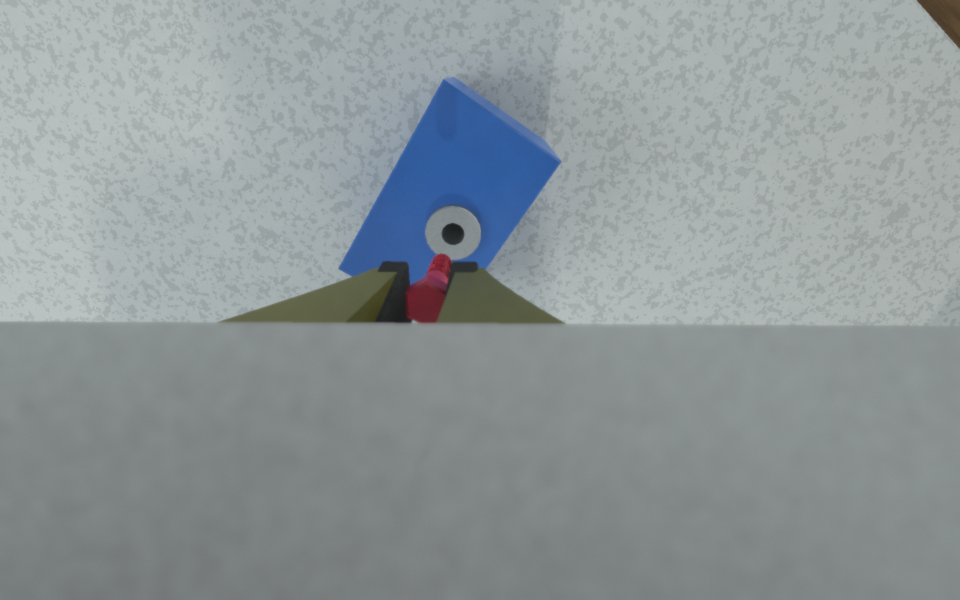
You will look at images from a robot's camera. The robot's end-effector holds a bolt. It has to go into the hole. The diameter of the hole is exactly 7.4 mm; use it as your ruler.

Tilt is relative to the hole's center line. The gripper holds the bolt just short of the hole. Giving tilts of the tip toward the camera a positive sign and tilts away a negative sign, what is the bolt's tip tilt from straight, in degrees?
-7°
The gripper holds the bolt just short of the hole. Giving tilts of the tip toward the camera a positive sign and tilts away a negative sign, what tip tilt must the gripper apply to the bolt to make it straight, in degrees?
+7°
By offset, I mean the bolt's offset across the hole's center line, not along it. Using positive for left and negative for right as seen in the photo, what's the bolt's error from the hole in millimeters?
+1 mm
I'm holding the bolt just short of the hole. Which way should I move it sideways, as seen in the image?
Right.
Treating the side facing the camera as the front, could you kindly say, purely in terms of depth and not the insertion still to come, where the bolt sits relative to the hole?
Behind it
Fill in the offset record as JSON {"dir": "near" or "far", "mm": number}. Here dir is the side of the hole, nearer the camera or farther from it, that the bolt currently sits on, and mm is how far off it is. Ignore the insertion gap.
{"dir": "far", "mm": 2}
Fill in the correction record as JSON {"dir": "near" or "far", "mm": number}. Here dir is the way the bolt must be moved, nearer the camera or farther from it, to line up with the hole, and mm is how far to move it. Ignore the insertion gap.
{"dir": "near", "mm": 2}
